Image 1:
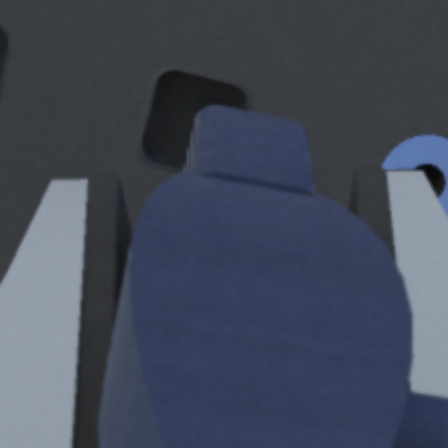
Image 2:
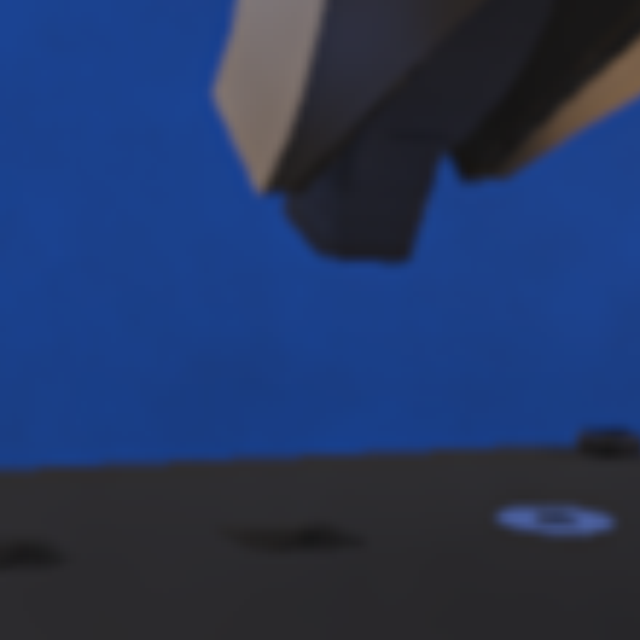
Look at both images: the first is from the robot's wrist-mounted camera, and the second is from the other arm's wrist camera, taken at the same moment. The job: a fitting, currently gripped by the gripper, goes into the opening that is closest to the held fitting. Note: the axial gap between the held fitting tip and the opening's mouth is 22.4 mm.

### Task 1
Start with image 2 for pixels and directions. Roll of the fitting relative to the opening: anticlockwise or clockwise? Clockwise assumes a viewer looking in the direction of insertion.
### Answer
anticlockwise

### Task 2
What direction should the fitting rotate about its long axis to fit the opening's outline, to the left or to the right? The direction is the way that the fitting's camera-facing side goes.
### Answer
left

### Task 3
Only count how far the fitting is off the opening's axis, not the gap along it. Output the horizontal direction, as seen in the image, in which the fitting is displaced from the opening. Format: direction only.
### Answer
right

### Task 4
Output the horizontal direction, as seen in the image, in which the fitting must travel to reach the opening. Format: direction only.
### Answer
left

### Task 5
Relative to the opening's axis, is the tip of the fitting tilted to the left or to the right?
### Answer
left

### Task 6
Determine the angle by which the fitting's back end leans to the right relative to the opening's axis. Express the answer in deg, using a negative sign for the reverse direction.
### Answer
+13

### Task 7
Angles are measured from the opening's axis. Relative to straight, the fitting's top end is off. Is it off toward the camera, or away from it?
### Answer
toward

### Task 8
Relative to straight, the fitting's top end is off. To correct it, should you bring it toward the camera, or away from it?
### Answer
away

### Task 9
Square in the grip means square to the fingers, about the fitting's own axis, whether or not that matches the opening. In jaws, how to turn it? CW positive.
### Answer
-14°

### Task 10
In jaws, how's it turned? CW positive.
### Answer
+14°

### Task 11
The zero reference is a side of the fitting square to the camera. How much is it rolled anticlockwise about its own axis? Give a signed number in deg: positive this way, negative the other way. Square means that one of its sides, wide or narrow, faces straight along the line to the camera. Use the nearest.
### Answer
+31

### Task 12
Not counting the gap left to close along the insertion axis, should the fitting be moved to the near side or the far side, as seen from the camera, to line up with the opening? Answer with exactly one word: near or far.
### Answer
near

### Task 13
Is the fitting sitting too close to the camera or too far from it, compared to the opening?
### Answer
Too far
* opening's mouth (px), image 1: [194, 124]
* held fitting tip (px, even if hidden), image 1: [242, 159]
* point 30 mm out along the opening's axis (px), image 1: [187, 163]
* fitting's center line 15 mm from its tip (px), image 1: [246, 274]
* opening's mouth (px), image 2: [290, 535]
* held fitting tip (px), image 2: [345, 236]
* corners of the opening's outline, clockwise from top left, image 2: [211, 526], [319, 520], [370, 544], [259, 551]
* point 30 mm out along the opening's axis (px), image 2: [301, 133]
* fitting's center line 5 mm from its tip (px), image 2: [363, 175]
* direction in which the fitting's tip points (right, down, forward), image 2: [-0.29, 0.80, 0.53]
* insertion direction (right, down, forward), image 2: [-0.05, 0.96, 0.28]
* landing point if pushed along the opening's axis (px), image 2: [335, 532]
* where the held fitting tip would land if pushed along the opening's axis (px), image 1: [235, 130]
